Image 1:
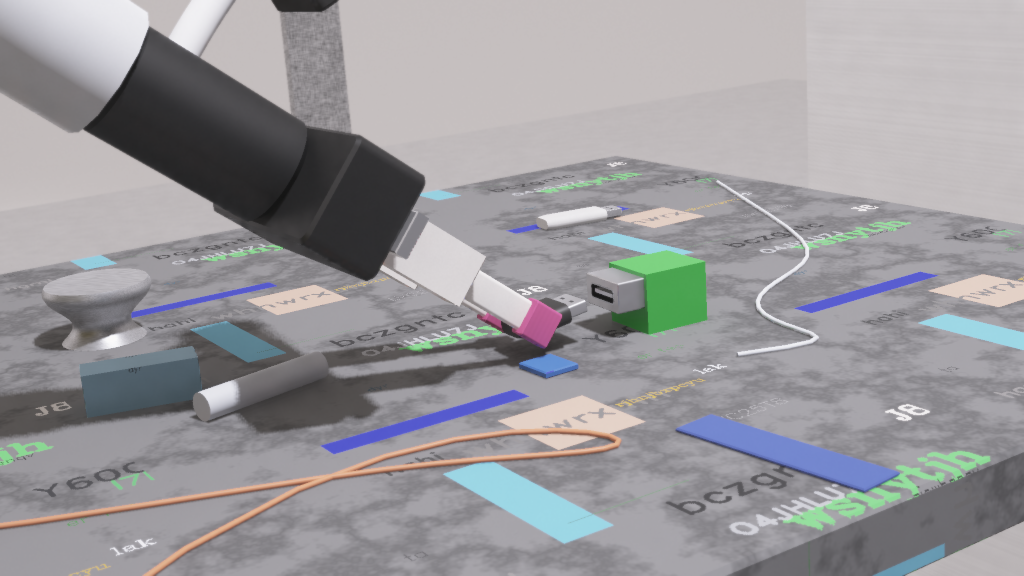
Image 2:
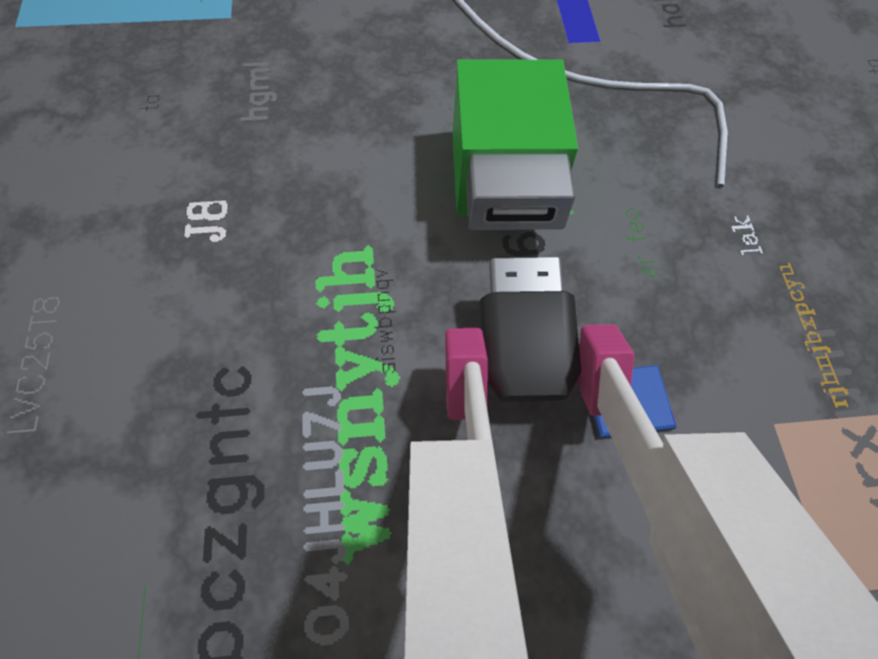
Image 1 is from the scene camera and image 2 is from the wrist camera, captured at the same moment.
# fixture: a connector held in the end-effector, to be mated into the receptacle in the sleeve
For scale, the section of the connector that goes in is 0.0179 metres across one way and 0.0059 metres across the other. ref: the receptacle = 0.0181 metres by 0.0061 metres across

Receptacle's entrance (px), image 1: [602, 293]
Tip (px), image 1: [576, 302]
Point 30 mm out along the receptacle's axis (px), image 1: [545, 306]
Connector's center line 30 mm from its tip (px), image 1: [520, 325]
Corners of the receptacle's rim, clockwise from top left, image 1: [591, 283], [612, 290], [613, 304], [591, 295]
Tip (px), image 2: [524, 262]
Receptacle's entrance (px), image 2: [520, 214]
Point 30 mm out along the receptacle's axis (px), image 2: [531, 314]
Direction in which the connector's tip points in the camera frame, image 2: [-0.02, -0.95, 0.32]
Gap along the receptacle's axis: 14 mm
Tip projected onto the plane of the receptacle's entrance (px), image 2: [519, 217]
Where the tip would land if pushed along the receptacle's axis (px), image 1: [602, 296]
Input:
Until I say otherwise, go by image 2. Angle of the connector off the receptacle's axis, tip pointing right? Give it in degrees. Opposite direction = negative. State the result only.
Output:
2.1
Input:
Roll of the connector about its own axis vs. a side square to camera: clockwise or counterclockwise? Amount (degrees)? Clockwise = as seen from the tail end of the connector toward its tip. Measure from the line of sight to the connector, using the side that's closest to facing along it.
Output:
Clockwise, 8.6°
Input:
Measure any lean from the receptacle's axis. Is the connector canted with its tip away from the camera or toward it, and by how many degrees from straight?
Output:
Tip toward the camera, 8.5°
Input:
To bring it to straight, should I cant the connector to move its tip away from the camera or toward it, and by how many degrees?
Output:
Tip away from the camera, 8.5°
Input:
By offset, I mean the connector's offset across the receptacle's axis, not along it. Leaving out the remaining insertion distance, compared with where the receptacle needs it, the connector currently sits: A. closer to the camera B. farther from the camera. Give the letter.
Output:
B
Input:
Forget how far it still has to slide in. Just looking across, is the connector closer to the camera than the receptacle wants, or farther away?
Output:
farther away
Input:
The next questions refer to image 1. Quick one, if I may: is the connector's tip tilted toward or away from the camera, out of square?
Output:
Toward
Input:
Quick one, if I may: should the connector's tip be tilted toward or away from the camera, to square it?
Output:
Away
